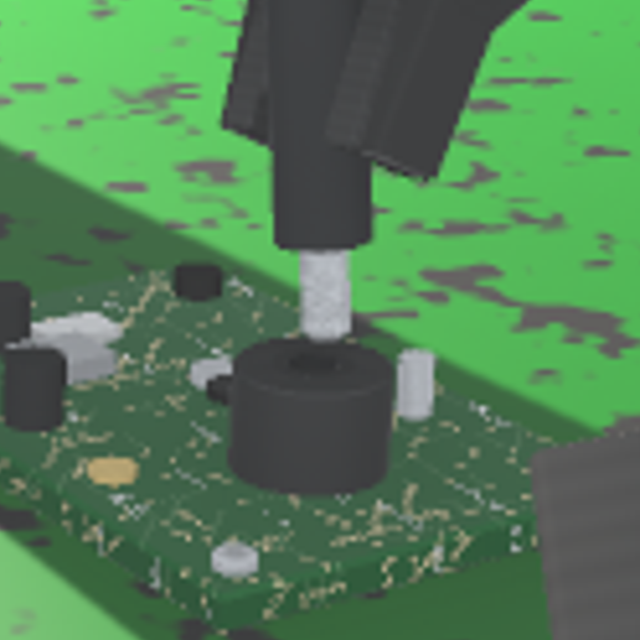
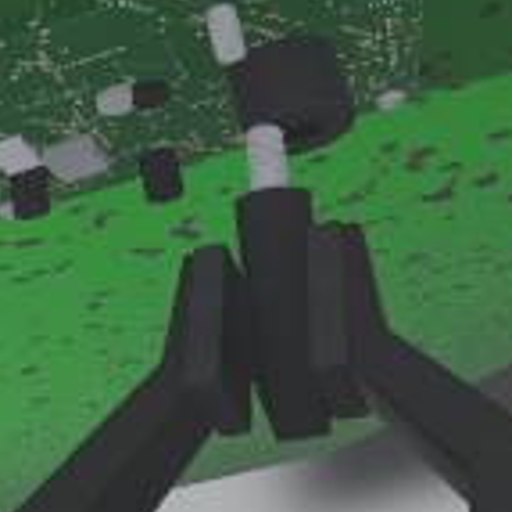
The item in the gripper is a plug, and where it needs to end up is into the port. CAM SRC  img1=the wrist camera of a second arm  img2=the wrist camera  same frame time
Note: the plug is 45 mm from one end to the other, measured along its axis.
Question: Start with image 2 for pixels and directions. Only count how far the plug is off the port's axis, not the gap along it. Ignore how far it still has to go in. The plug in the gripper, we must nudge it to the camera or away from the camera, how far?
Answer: Away from the camera, 5.8 mm.

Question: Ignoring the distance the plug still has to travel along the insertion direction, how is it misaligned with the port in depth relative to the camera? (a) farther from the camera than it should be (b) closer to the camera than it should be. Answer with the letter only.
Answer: b

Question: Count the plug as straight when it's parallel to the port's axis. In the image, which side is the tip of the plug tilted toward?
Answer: Right

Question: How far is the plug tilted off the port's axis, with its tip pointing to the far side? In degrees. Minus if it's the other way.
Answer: -1.3

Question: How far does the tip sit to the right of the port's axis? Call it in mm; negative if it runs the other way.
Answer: -5.5

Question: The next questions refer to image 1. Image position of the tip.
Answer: [327, 336]

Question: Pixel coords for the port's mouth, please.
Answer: [313, 364]

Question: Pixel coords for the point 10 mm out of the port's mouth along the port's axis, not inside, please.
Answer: [318, 277]

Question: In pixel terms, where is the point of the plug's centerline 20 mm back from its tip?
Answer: [320, 160]

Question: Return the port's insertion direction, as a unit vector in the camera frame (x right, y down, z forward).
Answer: [-0.02, 0.90, 0.43]

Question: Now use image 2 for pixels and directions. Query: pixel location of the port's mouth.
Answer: [301, 132]

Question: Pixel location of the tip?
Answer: [262, 129]

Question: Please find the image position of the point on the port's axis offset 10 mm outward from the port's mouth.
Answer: [318, 191]

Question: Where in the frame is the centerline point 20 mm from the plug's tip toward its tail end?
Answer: [280, 260]

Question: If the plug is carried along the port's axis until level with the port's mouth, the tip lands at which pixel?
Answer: [262, 126]

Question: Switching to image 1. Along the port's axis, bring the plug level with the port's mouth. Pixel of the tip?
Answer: [326, 339]
